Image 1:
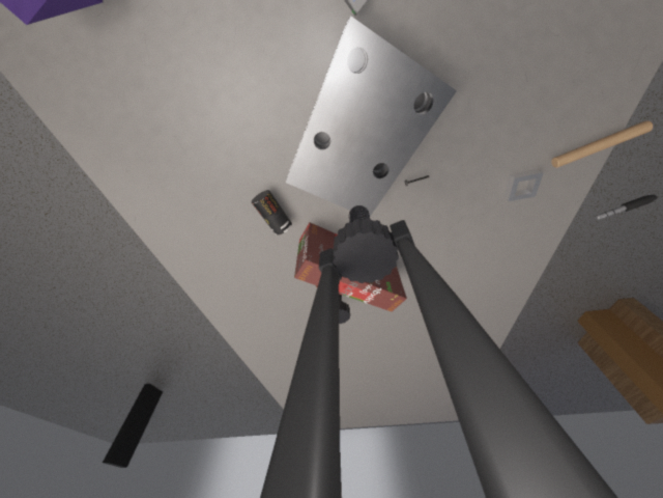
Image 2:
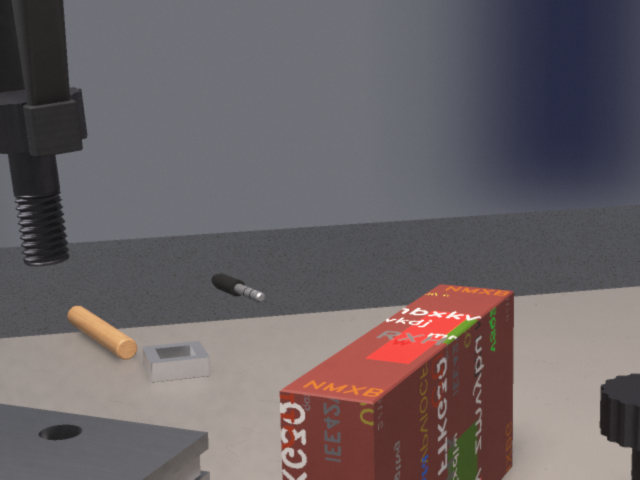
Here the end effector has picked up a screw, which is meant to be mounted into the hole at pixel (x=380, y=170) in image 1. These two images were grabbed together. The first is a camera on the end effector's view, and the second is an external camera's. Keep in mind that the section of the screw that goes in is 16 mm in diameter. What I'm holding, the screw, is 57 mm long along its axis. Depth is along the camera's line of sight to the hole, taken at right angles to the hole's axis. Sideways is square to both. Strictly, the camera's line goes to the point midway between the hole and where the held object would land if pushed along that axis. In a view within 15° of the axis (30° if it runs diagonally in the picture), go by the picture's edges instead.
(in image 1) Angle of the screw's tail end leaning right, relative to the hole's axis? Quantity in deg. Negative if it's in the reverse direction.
-1
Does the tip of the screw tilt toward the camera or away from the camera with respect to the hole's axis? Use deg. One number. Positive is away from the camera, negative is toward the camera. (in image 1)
4
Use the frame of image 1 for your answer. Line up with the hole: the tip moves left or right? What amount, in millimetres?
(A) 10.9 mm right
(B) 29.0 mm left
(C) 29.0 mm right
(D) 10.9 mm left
C
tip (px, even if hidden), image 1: (358, 214)
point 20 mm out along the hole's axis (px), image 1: (384, 179)
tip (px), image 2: (47, 260)
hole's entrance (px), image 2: (60, 432)
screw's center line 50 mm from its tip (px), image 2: (26, 116)
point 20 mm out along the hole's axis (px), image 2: (57, 381)
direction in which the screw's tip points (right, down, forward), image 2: [0.08, 0.96, 0.25]
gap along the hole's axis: 73.3 mm
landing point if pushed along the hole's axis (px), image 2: (61, 461)
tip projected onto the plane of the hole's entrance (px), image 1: (351, 175)
